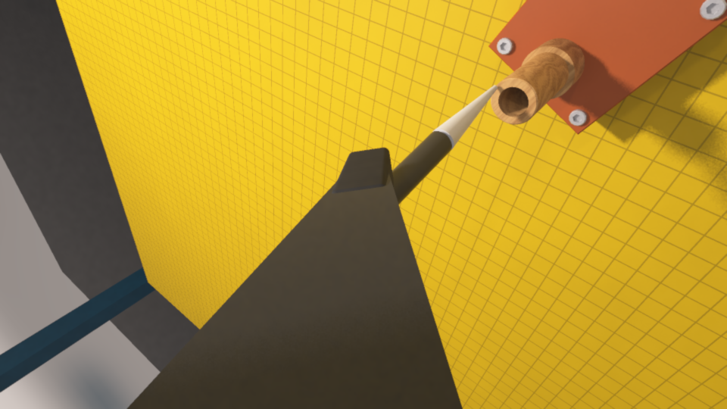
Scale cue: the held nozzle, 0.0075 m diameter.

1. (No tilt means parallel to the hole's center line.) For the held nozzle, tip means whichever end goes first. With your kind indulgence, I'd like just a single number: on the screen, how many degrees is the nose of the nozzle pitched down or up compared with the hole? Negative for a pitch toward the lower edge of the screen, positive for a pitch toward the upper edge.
+12°
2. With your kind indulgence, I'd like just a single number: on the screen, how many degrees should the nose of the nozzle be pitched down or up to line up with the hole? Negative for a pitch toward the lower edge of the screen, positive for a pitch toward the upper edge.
-12°
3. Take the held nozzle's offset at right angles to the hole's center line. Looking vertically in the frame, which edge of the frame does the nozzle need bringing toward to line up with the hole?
The bottom edge
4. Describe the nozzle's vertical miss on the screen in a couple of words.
Too far up
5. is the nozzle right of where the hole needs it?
no
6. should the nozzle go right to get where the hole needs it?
yes
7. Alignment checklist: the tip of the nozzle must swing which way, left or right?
left
